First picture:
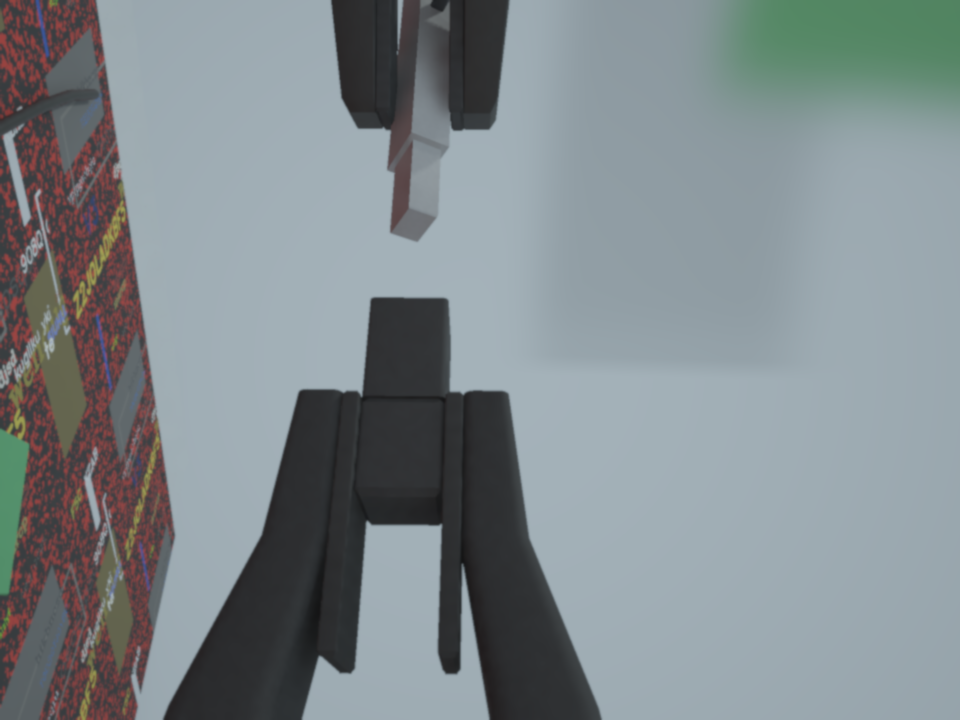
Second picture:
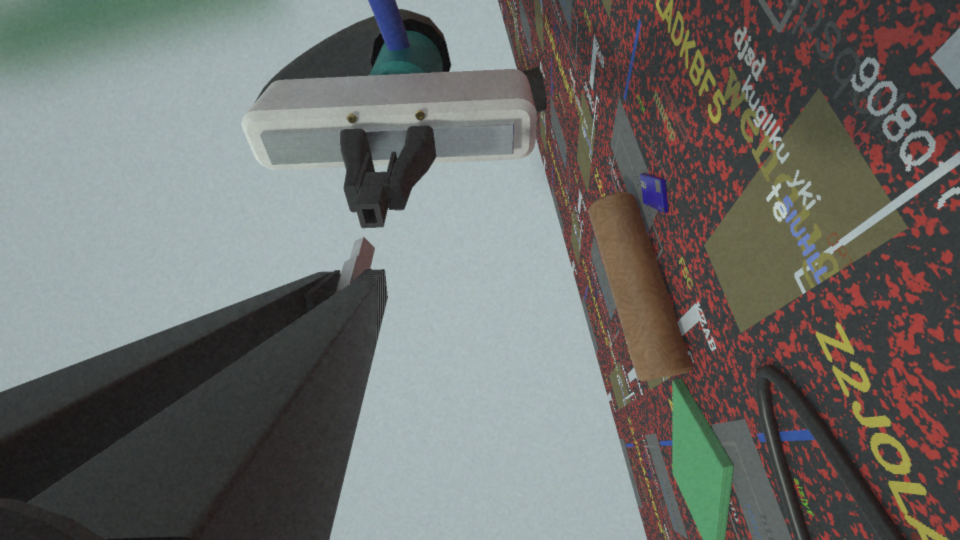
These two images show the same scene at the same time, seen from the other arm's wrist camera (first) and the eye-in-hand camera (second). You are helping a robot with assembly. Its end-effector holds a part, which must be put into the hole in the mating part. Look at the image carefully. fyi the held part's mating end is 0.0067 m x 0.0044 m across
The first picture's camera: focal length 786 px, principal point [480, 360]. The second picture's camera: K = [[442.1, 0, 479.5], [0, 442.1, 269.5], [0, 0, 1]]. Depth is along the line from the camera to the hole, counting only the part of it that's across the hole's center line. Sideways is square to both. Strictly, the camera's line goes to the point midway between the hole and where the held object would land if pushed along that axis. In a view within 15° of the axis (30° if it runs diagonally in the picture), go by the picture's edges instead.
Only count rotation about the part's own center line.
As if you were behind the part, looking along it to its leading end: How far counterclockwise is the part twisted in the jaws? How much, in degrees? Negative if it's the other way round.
28
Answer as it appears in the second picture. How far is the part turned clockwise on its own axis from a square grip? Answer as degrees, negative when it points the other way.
-28
